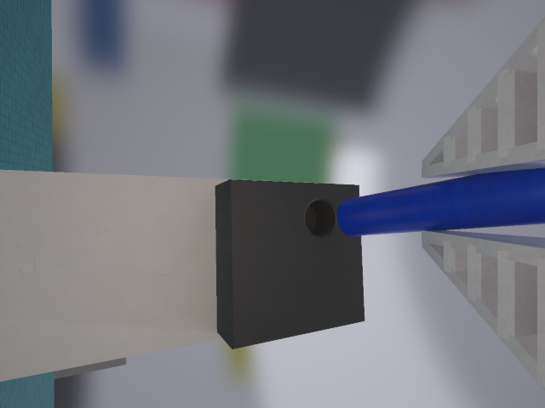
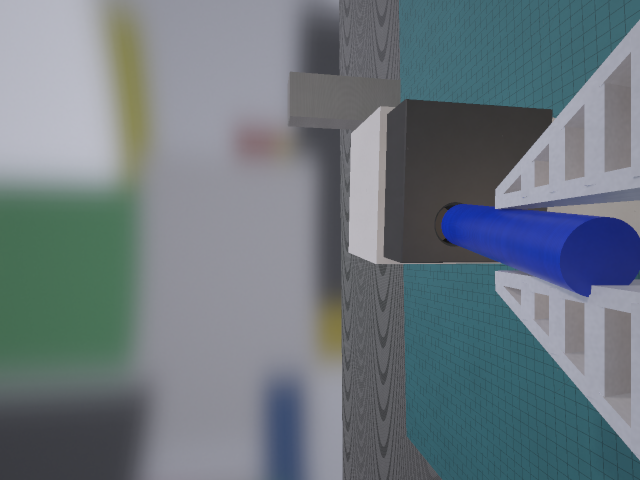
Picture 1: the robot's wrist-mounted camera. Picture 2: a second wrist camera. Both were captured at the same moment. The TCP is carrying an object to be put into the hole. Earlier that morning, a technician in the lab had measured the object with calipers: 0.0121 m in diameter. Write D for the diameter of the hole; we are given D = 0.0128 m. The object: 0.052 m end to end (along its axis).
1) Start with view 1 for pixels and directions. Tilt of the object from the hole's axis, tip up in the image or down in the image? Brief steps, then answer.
Tip at [349, 217]
30 mm back along its center line: [445, 205]
If it were straight, that would be at [434, 214]
The difference has a component of 8.7 px up in the image
At about 4.16 px/mm, that's 8.7 / 4.16 = 2.1 mm
Its back end leans asin(2.1 / 30) = 4° that way, so its tip points down in the image
Final answer: Down

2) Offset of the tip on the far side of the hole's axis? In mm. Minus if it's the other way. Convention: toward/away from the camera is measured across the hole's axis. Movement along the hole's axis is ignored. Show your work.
View 1: tip at [349, 217], hole at [321, 218]
View 2: tip at [462, 224], hole at [455, 224]
Let g be the gap along the axis, d the offset away from view 1's camera, and s the offset downward in view 1
s ≈ 0.1 mm
In view 1 it looks 8.9 mm out along the axis: 0.57 g + 0.82 d = 8.9
In view 2 it looks 1.9 mm out along the axis: 0.5 g - 0.87 d - 0.04 s = 1.9
Solving: g = 10.3 mm, d = 3.7 mm
Final answer: 3.7

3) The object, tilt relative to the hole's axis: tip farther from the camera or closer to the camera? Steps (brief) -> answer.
Tip at [349, 217]
30 mm back along its center line: [445, 205]
If it were straight, that would be at [434, 214]
The difference has a component of 13.4 px farther from the camera
At about 2.75 px/mm, that's 13.4 / 2.75 = 4.9 mm
Its back end leans asin(4.9 / 30) = 9° that way, so its tip points closer to the camera
Final answer: Closer

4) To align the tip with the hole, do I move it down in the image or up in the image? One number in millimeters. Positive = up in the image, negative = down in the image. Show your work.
Tip at [349, 217], hole at [321, 218]
Gap along the axis ≈ 10.3 mm
Pushed straight in, it lands at [330, 218]
Its miss has a component of 0.4 px down in the image
Scale that way ≈ 2.84 px/mm
Offset = 0.4 / 2.84 = 0.1 mm
Final answer: 0.1
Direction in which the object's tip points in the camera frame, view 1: [-0.57, 0.14, 0.81]
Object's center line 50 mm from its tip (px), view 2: [590, 255]
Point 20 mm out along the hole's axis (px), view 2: [495, 226]
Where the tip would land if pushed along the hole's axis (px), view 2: [444, 224]

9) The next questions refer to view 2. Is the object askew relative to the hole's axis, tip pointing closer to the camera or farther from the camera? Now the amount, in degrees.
Farther, 9 degrees

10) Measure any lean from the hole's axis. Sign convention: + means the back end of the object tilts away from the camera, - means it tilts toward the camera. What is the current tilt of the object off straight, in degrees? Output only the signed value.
-9

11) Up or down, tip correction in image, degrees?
Down 4°

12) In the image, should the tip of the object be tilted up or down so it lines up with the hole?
down
